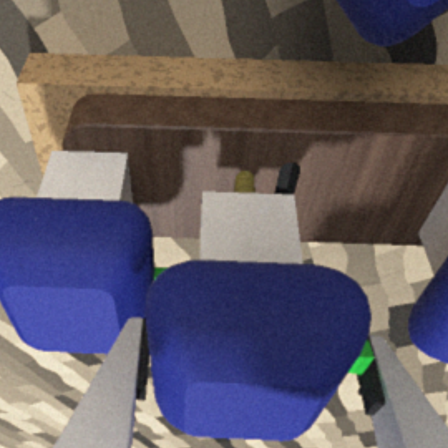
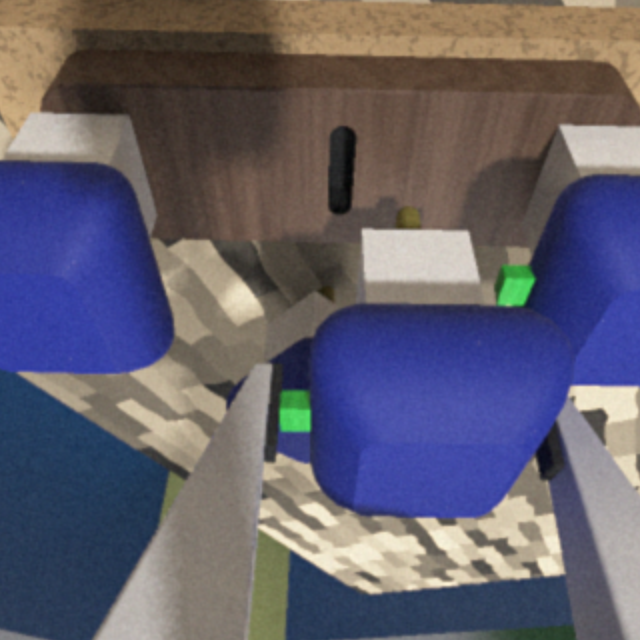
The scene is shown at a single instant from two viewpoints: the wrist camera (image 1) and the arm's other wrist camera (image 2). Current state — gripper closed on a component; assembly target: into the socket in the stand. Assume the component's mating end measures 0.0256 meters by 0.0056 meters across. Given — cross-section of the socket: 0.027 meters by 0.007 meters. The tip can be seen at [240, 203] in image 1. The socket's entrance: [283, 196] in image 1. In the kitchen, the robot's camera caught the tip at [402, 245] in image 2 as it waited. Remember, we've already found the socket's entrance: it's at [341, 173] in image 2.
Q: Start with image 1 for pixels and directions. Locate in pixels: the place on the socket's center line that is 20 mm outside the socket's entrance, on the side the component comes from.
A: [289, 237]

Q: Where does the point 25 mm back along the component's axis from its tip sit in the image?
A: [242, 265]

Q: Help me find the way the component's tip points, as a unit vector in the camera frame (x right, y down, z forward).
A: [0.05, -0.84, 0.54]

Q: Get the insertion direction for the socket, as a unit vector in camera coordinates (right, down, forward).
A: [0.04, -0.83, 0.56]

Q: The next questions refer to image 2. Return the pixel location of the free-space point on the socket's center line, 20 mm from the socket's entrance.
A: [341, 221]

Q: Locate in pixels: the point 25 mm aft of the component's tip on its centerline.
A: [410, 313]

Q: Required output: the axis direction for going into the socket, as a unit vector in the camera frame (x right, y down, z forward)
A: [0.02, -0.81, 0.58]

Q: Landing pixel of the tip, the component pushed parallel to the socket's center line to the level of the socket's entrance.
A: [398, 205]

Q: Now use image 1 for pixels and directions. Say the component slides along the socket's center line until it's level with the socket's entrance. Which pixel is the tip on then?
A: [239, 170]

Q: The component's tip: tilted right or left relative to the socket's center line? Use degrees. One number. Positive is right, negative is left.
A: 1

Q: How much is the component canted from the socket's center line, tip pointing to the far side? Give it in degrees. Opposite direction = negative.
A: -1

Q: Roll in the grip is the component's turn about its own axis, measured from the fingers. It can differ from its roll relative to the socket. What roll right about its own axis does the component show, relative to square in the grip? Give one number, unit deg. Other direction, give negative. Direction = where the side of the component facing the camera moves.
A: -4

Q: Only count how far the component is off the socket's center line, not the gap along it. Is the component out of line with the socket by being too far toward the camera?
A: Yes

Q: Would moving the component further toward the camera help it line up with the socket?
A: No
